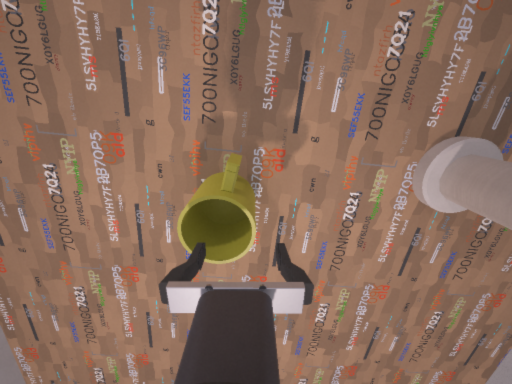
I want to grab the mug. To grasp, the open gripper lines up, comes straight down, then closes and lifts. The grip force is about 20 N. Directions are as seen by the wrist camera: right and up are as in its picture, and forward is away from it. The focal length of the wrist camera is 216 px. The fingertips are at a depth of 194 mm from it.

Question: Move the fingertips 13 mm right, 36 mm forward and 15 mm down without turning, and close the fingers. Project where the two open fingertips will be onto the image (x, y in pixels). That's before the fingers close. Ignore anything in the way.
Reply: (225, 253) and (284, 254)

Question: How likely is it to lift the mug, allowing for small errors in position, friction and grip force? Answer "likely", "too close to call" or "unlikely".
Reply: unlikely

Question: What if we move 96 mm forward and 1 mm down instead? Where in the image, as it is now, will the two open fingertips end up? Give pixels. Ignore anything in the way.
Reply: (222, 230) and (269, 230)

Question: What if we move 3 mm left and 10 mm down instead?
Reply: (202, 260) and (273, 260)
